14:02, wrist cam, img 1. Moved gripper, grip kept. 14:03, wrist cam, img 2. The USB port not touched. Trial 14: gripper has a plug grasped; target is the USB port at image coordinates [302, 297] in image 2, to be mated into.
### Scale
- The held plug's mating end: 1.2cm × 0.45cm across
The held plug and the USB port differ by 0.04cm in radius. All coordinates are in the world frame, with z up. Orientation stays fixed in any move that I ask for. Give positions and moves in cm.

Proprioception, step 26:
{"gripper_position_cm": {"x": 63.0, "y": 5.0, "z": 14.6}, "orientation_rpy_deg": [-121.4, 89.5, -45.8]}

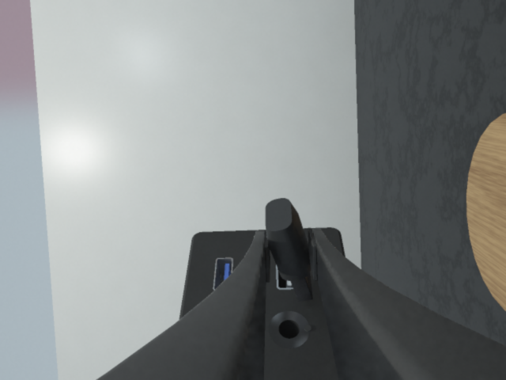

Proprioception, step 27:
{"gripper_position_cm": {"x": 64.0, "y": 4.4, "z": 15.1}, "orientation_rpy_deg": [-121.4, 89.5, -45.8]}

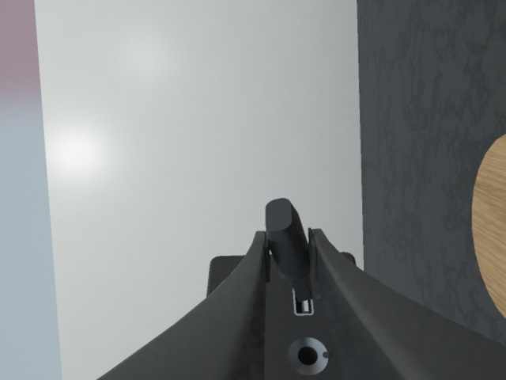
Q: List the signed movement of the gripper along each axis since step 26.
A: {"x": 1.0, "y": -0.6, "z": 0.5}
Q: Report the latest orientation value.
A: [-121.4, 89.5, -45.8]
